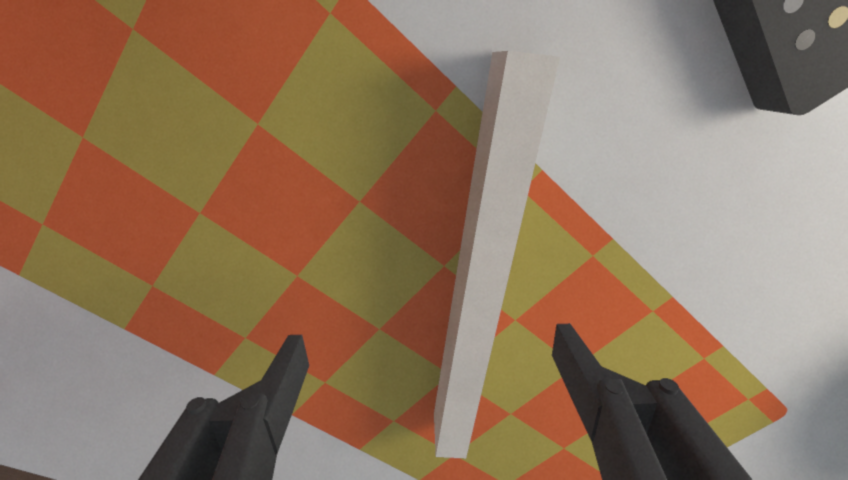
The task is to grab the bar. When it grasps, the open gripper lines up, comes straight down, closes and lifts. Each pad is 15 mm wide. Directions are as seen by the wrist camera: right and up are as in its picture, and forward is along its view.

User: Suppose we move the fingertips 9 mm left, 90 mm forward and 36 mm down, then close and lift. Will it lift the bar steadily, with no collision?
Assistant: No
